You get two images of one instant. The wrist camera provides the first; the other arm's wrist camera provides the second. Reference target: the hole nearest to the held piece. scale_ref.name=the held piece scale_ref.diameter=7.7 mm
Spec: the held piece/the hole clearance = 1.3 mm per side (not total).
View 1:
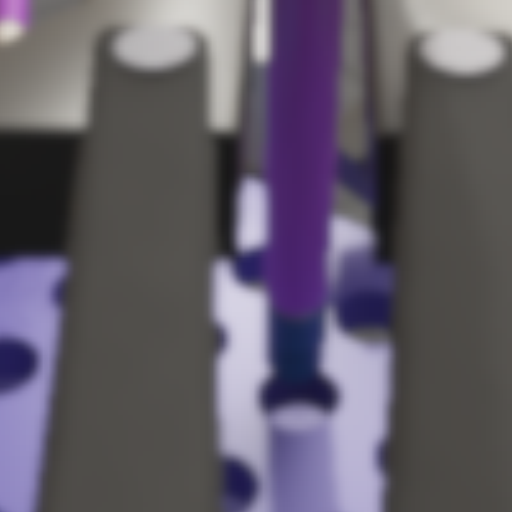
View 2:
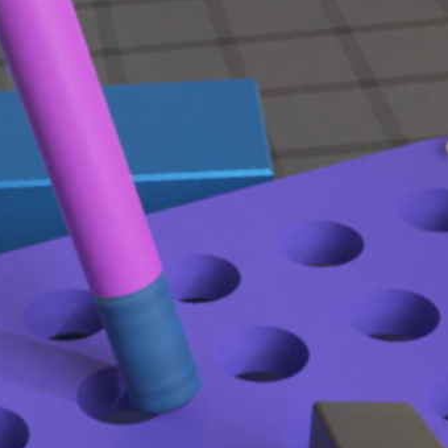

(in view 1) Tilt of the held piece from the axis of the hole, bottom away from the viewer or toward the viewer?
away
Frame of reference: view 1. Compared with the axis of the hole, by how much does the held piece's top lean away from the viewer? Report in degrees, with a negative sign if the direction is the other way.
-18
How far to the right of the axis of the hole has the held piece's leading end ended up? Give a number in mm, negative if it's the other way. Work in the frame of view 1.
-0.6
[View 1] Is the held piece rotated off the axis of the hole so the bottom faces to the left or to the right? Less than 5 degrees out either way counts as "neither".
neither
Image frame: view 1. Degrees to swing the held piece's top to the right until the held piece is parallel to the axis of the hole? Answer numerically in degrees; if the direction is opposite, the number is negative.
-1
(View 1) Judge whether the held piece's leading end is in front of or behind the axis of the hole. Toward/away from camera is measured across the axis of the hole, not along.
behind
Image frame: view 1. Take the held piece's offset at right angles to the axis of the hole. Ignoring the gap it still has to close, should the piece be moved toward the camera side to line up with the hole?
Yes
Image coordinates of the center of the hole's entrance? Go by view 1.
(298, 396)
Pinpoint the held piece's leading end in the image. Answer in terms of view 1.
(294, 357)
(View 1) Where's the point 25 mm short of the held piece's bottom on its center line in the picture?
(298, 233)
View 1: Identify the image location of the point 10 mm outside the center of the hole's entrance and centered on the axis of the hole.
(298, 327)
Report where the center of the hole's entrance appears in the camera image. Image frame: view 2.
(124, 394)
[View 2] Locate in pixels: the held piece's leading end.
(168, 399)
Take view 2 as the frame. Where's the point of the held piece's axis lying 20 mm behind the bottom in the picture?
(110, 234)
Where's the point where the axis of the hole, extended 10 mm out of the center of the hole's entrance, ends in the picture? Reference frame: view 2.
(120, 318)
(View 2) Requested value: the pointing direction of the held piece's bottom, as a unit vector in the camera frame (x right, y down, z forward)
[0.33, 0.84, 0.42]
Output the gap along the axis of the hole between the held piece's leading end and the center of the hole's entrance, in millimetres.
1.0 mm
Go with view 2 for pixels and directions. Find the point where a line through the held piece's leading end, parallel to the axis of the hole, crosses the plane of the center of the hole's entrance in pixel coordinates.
(168, 406)
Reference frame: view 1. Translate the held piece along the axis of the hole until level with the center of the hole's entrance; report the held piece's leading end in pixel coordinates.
(294, 364)
